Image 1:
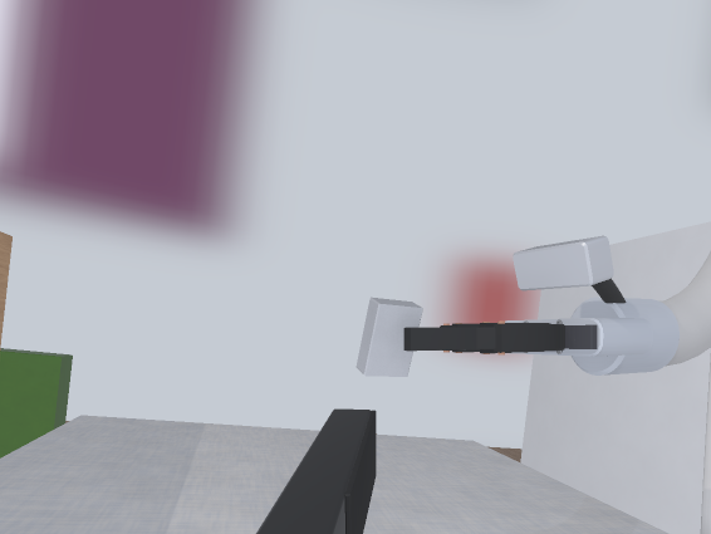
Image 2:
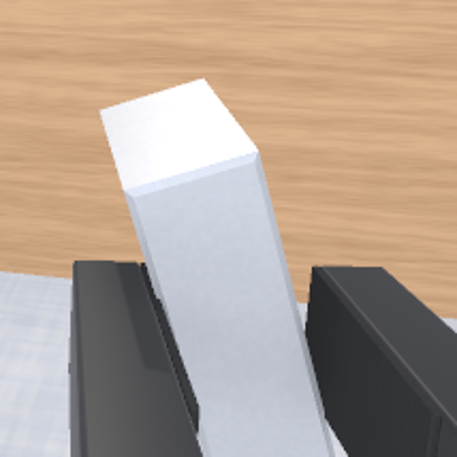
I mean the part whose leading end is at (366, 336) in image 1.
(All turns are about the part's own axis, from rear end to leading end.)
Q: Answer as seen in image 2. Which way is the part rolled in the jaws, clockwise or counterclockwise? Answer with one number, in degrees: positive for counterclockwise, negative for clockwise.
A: 19
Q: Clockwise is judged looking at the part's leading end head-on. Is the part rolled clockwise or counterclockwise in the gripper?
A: Clockwise
